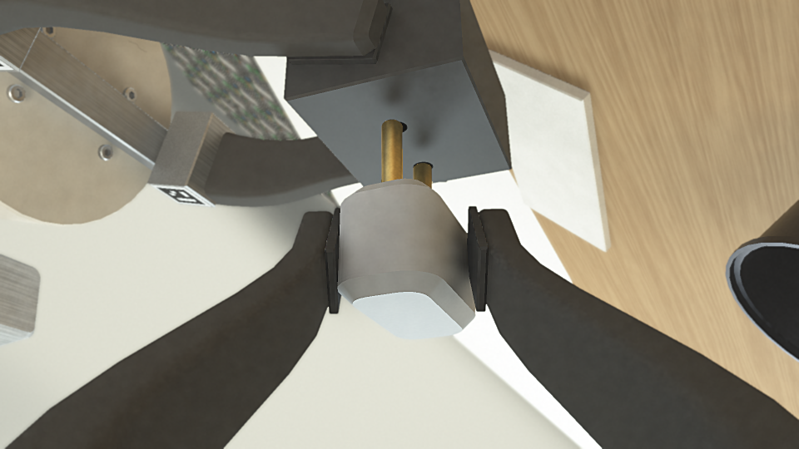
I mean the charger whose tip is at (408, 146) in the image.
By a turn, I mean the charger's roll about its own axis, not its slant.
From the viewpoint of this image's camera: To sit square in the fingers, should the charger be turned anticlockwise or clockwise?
Clockwise
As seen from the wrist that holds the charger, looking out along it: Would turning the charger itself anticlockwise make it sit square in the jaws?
No
